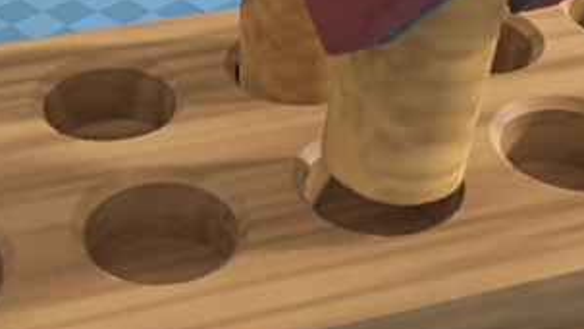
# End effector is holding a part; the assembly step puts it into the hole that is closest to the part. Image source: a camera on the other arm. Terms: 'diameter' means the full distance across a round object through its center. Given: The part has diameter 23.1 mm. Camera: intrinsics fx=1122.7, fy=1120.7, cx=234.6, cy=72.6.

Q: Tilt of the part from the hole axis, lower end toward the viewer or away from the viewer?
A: toward

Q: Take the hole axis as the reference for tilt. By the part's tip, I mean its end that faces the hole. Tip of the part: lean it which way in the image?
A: Right

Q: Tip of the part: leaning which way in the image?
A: Left

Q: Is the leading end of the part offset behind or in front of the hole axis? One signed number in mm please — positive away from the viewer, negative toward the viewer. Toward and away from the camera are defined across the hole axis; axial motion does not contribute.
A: -3

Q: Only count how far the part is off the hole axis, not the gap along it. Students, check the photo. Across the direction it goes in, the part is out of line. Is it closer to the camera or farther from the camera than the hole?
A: Closer
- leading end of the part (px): x=389, y=167
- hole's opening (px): x=377, y=178
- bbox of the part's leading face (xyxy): [329, 134, 449, 205]
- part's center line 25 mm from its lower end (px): x=418, y=33
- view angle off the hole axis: 52 degrees
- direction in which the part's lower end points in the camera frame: [-0.10, 0.86, 0.51]
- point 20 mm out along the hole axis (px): x=388, y=79
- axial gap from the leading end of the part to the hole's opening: 5 mm
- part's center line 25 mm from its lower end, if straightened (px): x=404, y=36
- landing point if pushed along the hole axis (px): x=387, y=191
